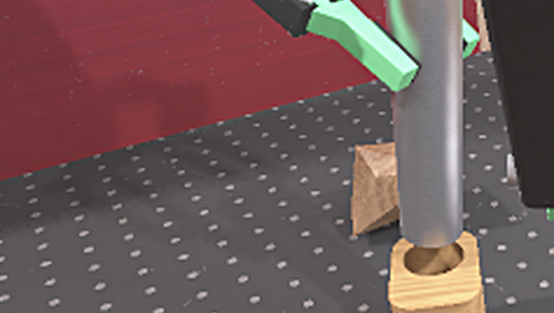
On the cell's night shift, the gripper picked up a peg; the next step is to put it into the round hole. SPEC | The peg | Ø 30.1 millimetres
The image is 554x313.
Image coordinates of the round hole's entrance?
x=433, y=256
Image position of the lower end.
x=432, y=232
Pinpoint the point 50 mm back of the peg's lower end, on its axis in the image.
x=429, y=141
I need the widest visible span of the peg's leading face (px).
54 px
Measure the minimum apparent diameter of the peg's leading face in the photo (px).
30 px
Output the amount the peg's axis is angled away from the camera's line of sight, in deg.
55 deg
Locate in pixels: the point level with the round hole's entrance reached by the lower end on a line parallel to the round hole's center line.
x=436, y=256
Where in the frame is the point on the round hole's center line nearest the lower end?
x=429, y=233
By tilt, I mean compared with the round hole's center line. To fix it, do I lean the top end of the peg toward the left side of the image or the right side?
Left side
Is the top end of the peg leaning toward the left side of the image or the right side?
Right side
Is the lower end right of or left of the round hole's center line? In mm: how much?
Right, 1.3 mm
